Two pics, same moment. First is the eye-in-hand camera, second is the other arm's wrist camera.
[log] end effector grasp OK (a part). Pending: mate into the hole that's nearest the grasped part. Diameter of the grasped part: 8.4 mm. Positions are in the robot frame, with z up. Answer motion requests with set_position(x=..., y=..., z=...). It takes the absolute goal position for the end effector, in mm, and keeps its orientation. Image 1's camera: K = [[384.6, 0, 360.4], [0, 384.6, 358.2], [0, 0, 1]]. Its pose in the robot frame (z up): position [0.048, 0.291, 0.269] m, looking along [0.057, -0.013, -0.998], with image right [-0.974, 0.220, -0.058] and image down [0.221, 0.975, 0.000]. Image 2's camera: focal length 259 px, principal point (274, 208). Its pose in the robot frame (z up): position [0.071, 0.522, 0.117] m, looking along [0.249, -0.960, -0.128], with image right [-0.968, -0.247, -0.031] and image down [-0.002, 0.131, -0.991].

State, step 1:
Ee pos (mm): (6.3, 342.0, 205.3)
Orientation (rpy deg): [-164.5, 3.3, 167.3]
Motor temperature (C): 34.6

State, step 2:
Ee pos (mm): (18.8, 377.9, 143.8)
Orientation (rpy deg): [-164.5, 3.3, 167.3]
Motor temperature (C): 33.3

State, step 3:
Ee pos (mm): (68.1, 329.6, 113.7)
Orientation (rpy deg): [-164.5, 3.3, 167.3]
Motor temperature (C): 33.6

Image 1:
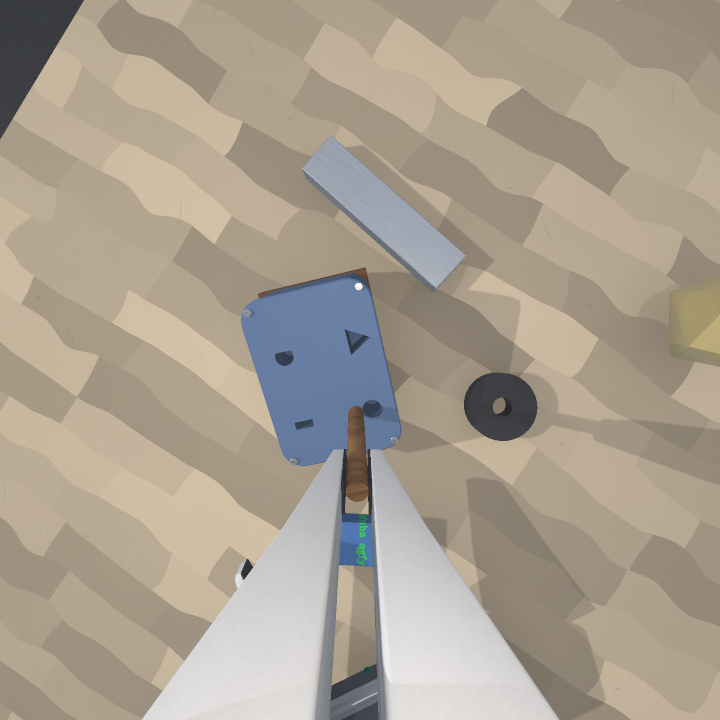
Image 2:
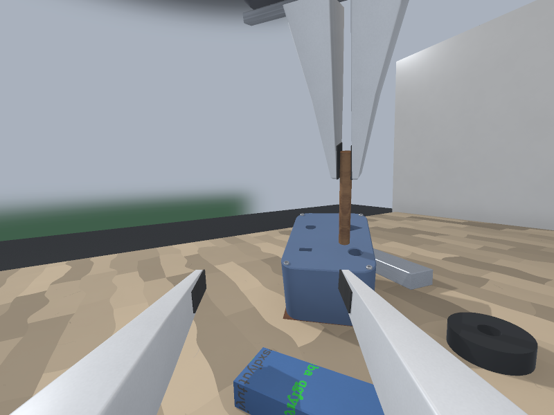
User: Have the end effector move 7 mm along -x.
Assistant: set_position(x=61.1, y=329.6, z=113.7)

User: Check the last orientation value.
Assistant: [-164.5, 3.3, 167.3]

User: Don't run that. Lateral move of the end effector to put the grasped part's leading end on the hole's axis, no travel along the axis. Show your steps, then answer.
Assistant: Now at (68.1, 329.6, 113.7)
Move by (-8.6, 2.7, -0.8)
x: 68.1 - 8.6 = 59.5
y: 329.6 + 2.7 = 332.3
z: 113.7 - 0.8 = 112.9
Answer: set_position(x=59.5, y=332.3, z=112.9)
